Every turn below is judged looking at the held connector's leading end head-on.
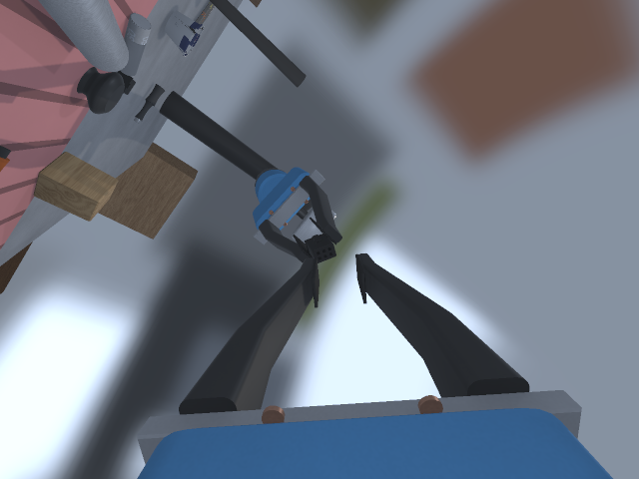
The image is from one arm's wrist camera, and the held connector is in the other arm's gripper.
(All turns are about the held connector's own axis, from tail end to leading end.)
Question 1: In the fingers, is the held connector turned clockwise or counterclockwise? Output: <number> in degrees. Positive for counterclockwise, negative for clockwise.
-29
